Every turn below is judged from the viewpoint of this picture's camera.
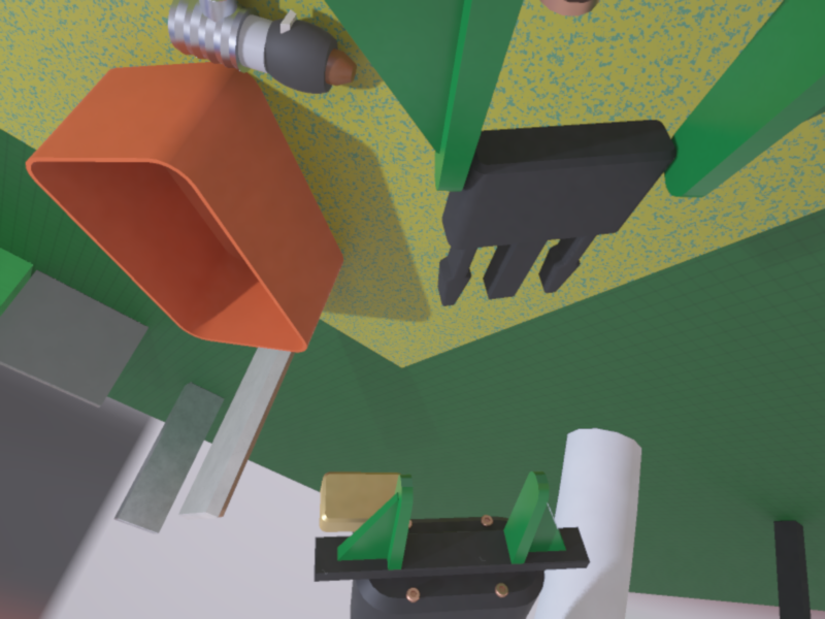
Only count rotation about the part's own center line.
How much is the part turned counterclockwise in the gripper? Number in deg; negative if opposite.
10
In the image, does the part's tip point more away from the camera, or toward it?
away
